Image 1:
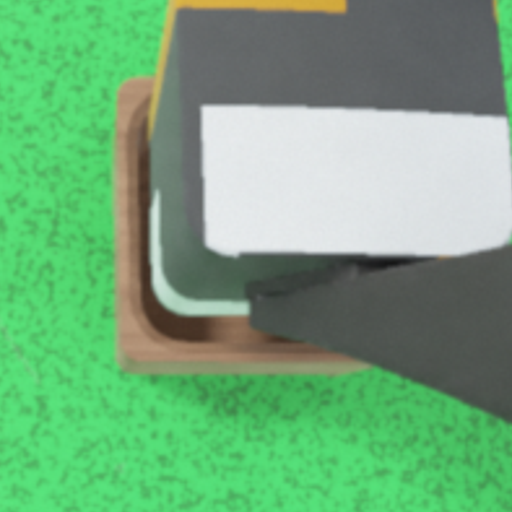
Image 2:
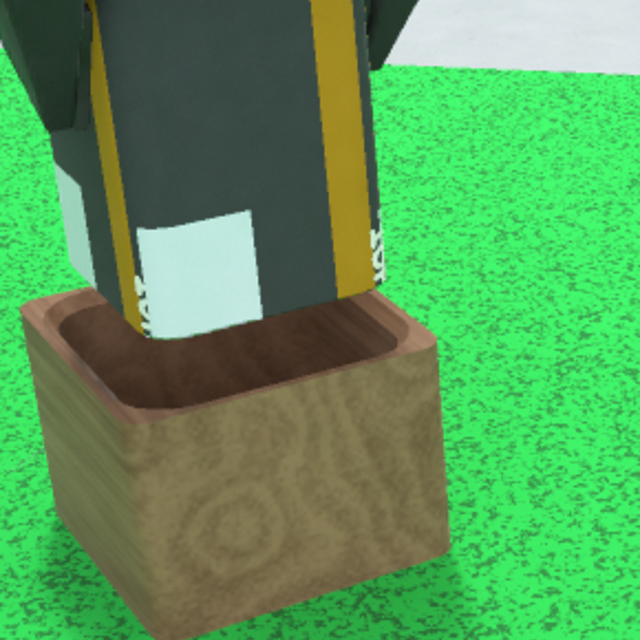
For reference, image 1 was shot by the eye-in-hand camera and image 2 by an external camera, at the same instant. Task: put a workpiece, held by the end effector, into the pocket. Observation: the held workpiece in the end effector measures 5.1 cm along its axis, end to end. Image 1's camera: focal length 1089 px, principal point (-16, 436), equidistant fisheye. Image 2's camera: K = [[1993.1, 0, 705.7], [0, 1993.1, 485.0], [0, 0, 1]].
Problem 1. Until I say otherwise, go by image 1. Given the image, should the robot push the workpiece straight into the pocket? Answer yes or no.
Yes. It's lined up and straight, so guide it straight in.
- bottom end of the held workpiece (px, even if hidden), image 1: (268, 198)
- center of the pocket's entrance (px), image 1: (264, 216)
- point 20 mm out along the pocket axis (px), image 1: (287, 186)
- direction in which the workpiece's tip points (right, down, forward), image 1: [0.10, 0.00, 1.00]
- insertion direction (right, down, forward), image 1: [0.10, 0.00, 1.00]
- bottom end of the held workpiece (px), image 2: (227, 270)
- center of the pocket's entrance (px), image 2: (225, 323)
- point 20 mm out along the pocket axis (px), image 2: (208, 182)
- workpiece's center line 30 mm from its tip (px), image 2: (200, 51)
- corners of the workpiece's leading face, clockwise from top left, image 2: (64, 256), (291, 206), (395, 285), (153, 345)
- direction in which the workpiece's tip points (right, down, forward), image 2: [-0.01, 0.87, 0.50]
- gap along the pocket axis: 7 mm
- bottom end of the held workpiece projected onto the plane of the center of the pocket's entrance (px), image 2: (233, 319)
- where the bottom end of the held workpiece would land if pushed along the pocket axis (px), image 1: (261, 208)
